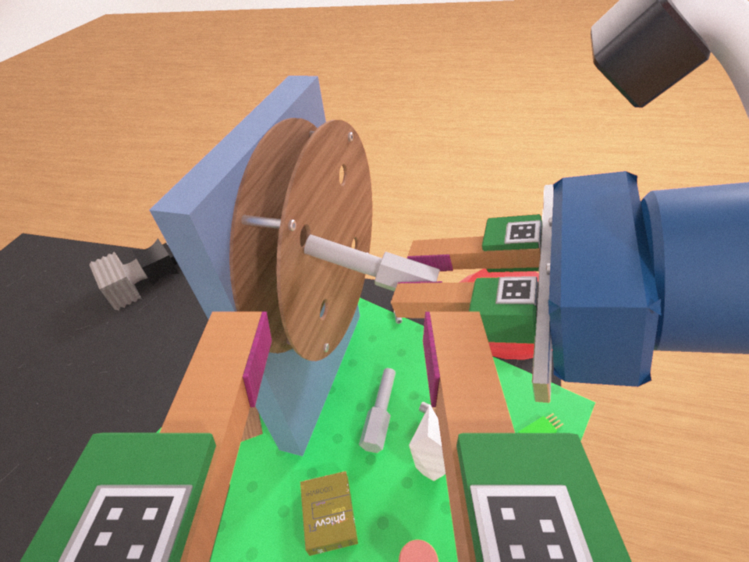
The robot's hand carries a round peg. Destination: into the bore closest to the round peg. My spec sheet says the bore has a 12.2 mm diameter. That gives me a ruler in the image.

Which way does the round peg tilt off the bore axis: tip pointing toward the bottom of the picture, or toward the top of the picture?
up
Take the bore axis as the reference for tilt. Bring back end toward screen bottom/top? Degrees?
Toward screen top, 11°
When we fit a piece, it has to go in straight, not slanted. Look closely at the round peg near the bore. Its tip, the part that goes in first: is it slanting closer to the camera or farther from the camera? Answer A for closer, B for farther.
A
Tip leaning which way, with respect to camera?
Toward the camera.
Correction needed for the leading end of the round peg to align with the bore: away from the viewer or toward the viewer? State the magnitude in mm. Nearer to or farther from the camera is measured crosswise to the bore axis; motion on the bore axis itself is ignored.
1.0 mm toward
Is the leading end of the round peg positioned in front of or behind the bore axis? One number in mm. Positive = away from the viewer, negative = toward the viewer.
1.0
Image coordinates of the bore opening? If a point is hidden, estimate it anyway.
(305, 236)
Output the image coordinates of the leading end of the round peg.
(308, 244)
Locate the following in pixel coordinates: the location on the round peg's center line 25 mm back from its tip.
(350, 258)
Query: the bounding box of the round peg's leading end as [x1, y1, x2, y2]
[304, 234, 311, 253]
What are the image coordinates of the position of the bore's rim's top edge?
(306, 225)
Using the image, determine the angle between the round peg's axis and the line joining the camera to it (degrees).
77
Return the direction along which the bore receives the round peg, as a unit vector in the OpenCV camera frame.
[-0.95, -0.14, 0.27]
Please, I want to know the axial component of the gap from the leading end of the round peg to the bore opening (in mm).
1.6
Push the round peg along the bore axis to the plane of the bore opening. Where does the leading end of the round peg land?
(305, 243)
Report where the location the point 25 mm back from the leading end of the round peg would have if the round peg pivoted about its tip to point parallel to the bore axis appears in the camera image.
(350, 249)
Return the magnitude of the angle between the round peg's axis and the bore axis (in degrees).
15
